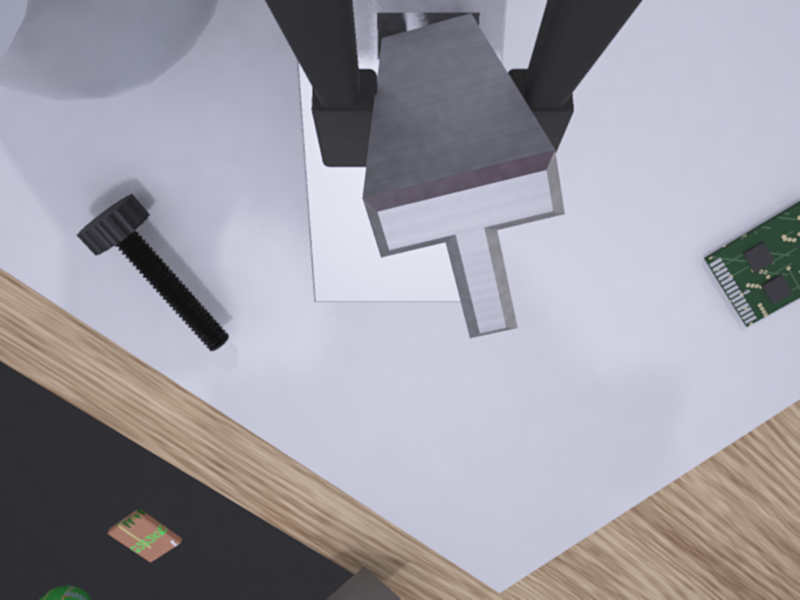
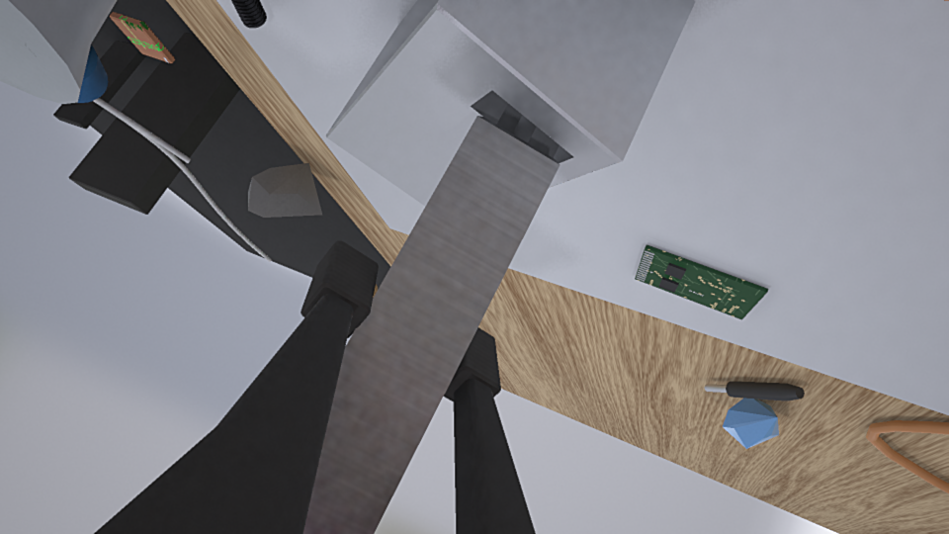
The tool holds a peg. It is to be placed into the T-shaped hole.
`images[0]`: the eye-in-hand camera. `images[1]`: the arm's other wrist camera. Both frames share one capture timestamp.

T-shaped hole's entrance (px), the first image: [427, 66]

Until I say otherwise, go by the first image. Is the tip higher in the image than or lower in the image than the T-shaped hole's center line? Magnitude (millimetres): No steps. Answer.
0 mm

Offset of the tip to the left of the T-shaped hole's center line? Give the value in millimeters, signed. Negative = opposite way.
-2

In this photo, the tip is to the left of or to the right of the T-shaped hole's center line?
right
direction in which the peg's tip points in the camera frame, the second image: [0.44, -0.85, 0.29]
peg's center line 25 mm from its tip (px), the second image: [451, 258]
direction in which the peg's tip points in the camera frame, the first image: [0.00, -0.51, 0.86]

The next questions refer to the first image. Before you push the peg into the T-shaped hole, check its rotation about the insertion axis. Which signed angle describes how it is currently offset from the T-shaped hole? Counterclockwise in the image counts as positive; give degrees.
+15°

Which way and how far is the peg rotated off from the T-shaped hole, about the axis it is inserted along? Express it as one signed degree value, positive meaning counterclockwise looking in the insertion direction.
+15°
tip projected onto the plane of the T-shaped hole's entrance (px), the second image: [512, 145]
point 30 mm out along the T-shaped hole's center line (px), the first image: [433, 100]
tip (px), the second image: [508, 153]
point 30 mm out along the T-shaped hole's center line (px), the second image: [439, 265]

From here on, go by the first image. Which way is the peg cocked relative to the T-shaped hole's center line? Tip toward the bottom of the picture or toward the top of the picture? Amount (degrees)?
up, 1°
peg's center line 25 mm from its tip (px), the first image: [443, 102]
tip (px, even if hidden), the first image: [436, 70]
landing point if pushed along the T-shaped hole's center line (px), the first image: [435, 68]
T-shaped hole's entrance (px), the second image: [506, 139]

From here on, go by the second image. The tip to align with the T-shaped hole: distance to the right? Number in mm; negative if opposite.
-2
